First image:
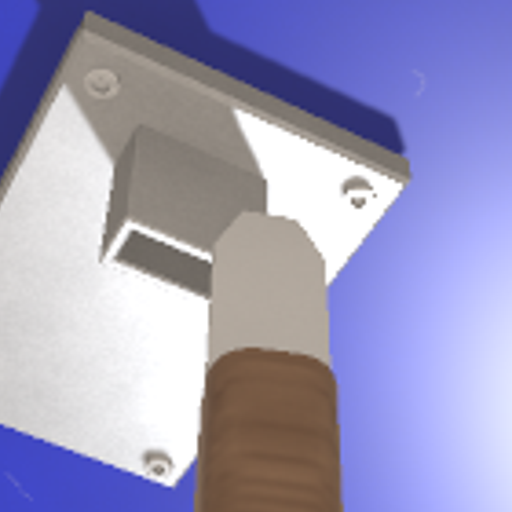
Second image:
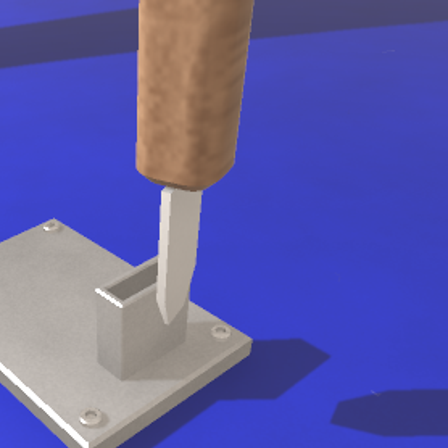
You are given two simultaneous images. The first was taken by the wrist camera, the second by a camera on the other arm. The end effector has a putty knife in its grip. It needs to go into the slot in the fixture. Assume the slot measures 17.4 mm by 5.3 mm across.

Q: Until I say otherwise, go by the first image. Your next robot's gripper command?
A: Roll the putty knife 18.9° clockwise, as seen from its rear end. Move the putty knife 10.8 mm to the left and 10.4 mm away from the viewer. Then slide it straight in.
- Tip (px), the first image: [269, 216]
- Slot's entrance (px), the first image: [183, 270]
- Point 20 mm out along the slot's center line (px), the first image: [174, 376]
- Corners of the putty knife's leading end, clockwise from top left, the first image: [242, 210], [297, 218], [295, 223], [241, 215]
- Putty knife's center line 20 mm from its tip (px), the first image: [268, 322]
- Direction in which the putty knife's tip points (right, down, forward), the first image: [0.06, -0.66, 0.75]
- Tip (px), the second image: [174, 314]
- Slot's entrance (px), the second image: [144, 277]
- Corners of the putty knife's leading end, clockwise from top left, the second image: [179, 304], [183, 305], [168, 324], [164, 323]
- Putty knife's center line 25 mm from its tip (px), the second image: [182, 202]
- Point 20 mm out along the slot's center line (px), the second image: [146, 194]
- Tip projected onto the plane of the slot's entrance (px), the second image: [174, 318]
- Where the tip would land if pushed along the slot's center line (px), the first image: [269, 212]
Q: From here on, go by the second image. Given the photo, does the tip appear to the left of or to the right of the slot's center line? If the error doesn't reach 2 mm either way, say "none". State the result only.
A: Right
